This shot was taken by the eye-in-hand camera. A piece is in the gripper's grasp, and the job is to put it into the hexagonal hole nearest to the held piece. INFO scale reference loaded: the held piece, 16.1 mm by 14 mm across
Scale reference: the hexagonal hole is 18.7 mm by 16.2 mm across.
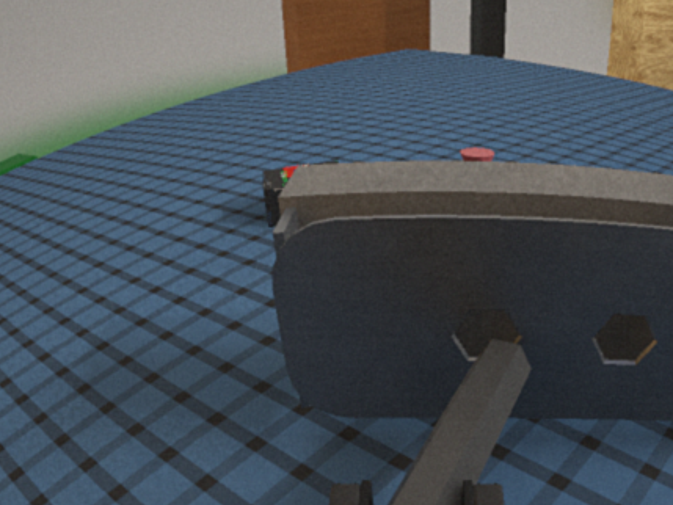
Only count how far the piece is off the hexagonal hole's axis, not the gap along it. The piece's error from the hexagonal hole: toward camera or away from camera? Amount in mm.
Away from camera, 6.8 mm.
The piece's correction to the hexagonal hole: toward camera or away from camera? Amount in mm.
Toward camera, 6.8 mm.
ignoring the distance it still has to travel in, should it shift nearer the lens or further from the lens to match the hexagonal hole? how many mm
nearer the lens, 6.8 mm
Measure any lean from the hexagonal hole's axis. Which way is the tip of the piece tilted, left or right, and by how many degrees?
Right, 21 degrees
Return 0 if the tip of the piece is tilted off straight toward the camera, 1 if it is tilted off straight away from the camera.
1
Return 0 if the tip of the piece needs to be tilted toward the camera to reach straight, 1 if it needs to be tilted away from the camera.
0
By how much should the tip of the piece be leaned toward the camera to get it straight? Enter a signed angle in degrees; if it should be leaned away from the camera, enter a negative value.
5°
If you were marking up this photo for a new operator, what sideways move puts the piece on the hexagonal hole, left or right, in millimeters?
Left, 4.1 mm
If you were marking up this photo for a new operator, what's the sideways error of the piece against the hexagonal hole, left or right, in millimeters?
Right, 4.1 mm
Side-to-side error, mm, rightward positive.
4.1 mm
